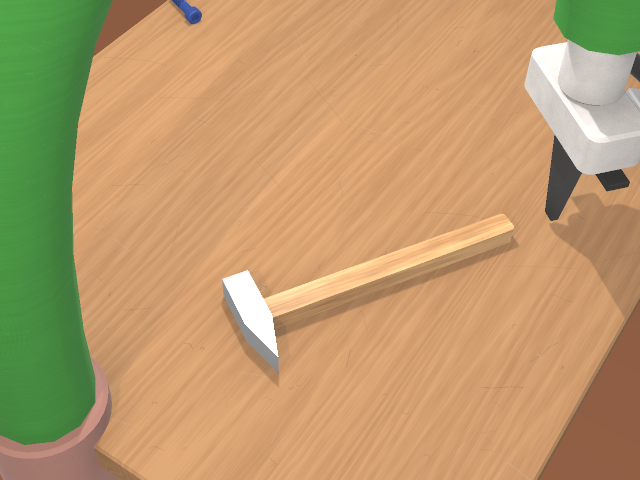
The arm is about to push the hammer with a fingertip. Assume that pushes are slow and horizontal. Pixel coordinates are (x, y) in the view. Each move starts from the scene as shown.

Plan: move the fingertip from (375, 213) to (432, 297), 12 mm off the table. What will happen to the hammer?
It slides, and turns clockwise by about 25° (seen from above).

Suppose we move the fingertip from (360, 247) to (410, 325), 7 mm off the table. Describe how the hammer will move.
It slides, and turns clockwise by about 35° (seen from above).
